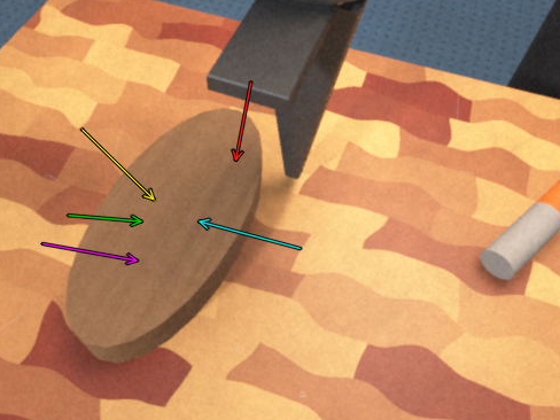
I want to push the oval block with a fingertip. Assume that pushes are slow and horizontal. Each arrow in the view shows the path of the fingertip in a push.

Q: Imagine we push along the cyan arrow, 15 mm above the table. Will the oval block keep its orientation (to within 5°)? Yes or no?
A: Yes
